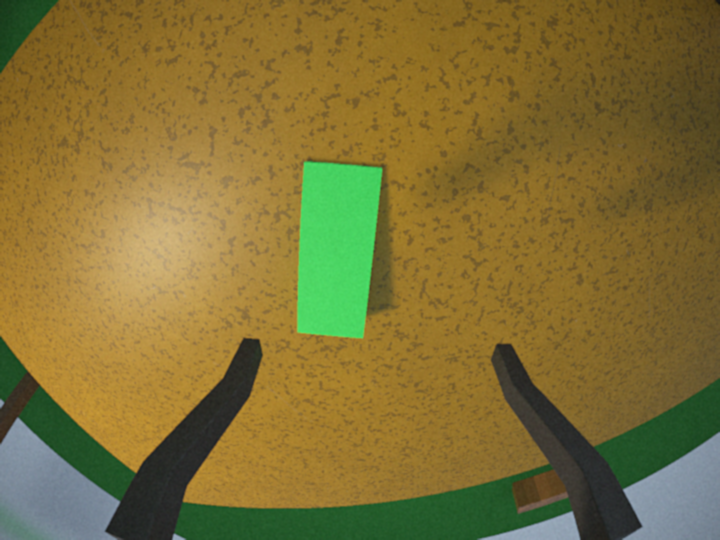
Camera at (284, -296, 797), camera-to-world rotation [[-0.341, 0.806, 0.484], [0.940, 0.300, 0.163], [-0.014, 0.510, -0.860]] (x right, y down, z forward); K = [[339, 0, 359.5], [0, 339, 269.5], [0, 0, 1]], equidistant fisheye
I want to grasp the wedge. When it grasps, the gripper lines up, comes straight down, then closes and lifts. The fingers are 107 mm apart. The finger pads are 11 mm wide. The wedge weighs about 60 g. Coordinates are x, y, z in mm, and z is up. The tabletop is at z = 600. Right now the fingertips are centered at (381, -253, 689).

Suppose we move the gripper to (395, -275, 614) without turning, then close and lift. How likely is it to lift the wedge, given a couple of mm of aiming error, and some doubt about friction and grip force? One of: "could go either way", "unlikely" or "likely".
could go either way

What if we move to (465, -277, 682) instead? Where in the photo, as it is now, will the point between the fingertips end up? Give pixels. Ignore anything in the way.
(291, 423)

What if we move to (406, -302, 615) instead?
(290, 277)

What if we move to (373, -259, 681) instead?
(374, 325)

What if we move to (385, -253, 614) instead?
(373, 272)
